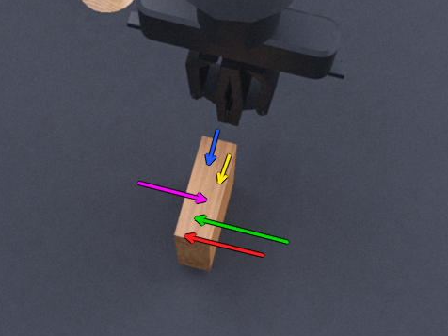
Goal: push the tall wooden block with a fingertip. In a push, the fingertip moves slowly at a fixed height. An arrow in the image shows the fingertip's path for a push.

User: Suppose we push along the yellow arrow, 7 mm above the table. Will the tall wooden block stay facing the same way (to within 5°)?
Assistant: Yes.
